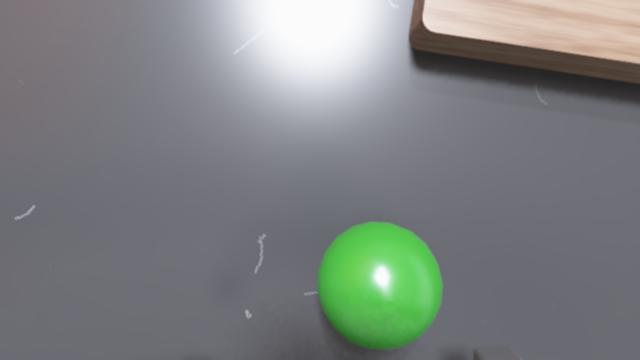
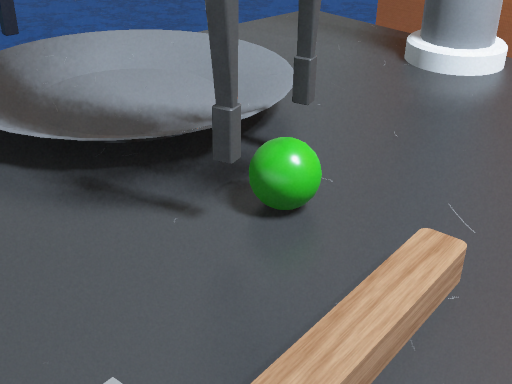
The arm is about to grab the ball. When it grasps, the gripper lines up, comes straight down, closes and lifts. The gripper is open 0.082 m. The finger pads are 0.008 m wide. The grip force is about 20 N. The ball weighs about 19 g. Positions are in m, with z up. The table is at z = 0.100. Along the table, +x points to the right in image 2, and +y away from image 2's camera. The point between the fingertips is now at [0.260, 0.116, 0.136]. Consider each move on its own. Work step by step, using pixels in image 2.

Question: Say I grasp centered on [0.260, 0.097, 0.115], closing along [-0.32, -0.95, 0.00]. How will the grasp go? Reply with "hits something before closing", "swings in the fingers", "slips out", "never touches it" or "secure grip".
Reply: Open fingertips: [244, 211] and [289, 146]
Their height above the table: 0.015 m
Way in: clear.
The fingers overlap it by 0.023 m from their tips.
Width at the pads: 0.036 m
Once gripped, the pads press on it about 20° from head-on.
Weight: about 19 g
Center of mass: [284, 173], 0.010 m horizontally from the middle of where it's gripped
The pads can hold that.
Answer: secure grip

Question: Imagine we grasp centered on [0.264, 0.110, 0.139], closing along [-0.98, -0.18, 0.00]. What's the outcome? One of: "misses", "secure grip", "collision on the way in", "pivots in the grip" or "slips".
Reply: Open fingertips: [202, 130] and [348, 122]
Their height above the table: 0.039 m
Way in: clear.
Between the pads: nothing. They close 0.007 m short of it.
Answer: misses

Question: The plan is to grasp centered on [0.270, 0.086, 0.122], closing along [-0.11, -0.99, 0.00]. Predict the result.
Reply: Open fingertips: [283, 213] and [293, 142]
Their height above the table: 0.022 m
Way in: clear.
The fingers overlap it by 0.017 m from their tips.
Width at the pads: 0.038 m
Once gripped, the pads press on it about 10° from head-on.
Weight: about 19 g
Center of mass: [284, 173], 0.002 m horizontally from the middle of where it's gripped
The pads can hold that.
Answer: It's held firmly, and lifts cleanly.
